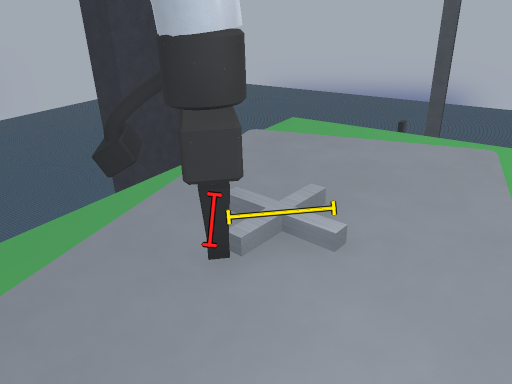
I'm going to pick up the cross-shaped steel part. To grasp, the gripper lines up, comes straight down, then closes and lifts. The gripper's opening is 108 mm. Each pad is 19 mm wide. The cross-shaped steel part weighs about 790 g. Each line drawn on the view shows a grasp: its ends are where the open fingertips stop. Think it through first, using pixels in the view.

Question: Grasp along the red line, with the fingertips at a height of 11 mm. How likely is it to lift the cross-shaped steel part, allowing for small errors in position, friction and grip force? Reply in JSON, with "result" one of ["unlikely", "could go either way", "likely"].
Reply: Open fingertips: (214, 194) and (209, 245)
Way in: clear.
Between the pads: nothing. They close 2 mm to the side of it.
Answer: {"result": "unlikely"}
